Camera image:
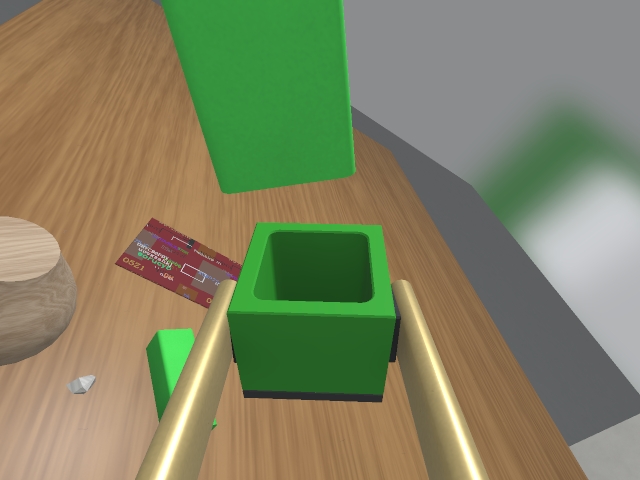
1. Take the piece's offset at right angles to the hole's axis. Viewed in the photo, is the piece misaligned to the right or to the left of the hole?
Left

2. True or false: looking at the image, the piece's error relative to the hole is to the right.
False

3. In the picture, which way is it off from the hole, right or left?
left

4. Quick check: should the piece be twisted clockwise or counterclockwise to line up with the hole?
clockwise

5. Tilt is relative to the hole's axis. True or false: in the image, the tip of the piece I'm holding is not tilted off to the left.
True

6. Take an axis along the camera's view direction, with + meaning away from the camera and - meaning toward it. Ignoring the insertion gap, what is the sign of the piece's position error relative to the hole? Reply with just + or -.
+

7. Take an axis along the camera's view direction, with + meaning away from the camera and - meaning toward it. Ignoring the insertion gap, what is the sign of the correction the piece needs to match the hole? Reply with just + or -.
-

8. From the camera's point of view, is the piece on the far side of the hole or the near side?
The far side
